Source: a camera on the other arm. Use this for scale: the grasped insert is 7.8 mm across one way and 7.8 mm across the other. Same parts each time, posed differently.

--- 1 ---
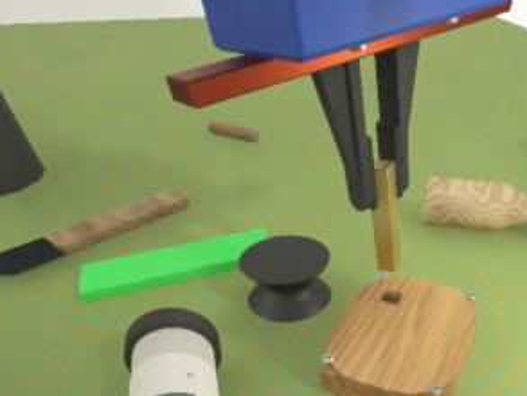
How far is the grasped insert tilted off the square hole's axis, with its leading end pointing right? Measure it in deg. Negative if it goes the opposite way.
6

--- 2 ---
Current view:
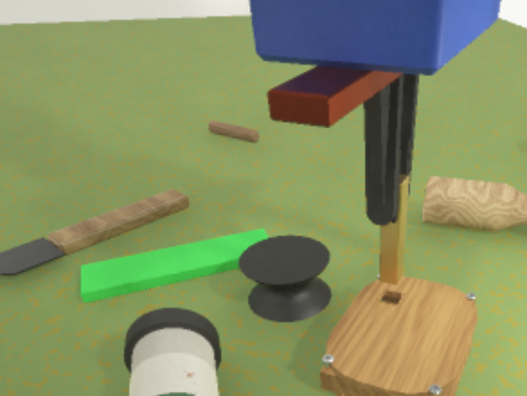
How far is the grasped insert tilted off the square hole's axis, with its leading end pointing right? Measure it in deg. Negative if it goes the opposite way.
0
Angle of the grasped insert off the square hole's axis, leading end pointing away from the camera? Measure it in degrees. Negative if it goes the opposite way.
0

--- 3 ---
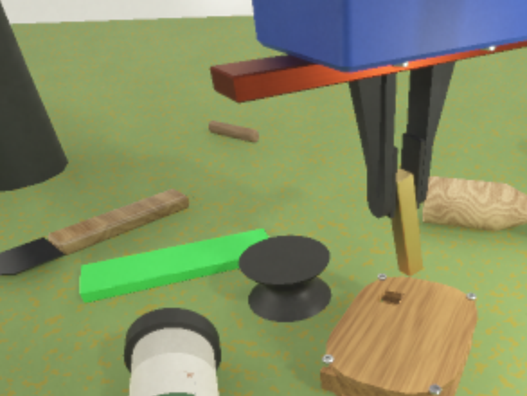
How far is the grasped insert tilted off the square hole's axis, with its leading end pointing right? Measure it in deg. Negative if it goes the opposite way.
10
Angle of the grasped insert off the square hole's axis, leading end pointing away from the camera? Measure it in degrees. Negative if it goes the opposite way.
4

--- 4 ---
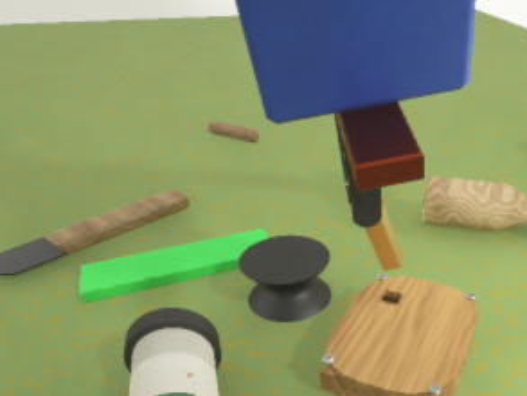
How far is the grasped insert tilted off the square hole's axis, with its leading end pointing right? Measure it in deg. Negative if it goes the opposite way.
20
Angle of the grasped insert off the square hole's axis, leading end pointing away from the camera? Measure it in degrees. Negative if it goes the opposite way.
10

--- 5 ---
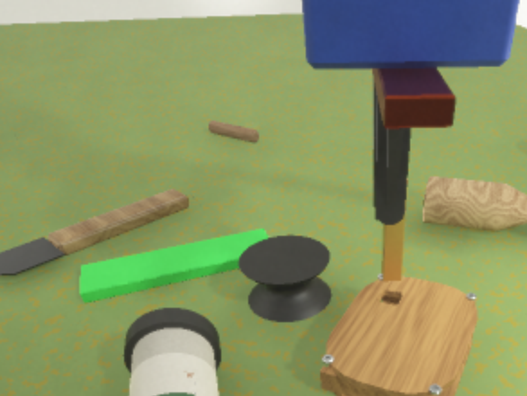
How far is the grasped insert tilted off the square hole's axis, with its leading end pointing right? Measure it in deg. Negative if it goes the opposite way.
0
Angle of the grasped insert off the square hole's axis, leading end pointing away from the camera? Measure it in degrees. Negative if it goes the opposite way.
0

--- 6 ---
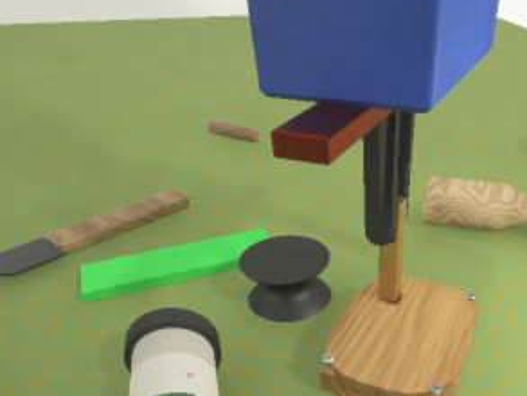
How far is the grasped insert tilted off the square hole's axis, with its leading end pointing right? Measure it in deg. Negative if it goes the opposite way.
0
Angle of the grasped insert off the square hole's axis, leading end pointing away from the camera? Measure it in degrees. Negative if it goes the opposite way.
0

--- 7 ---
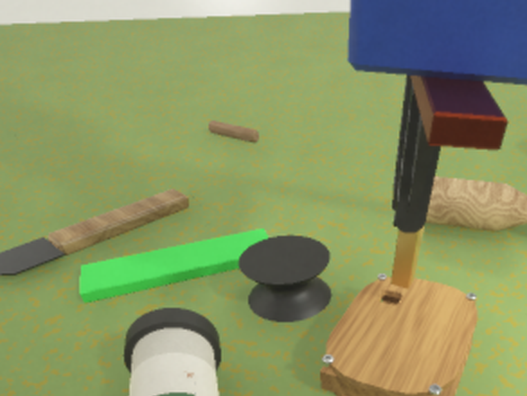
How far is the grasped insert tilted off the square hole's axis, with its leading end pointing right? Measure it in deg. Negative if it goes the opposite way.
-5
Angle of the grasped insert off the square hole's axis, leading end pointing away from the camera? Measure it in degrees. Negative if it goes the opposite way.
2

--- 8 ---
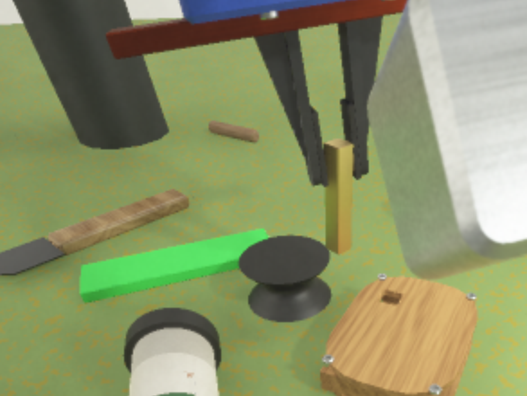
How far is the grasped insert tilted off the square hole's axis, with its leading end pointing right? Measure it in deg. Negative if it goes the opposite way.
-2
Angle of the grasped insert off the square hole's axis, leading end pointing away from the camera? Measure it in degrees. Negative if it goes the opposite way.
-1
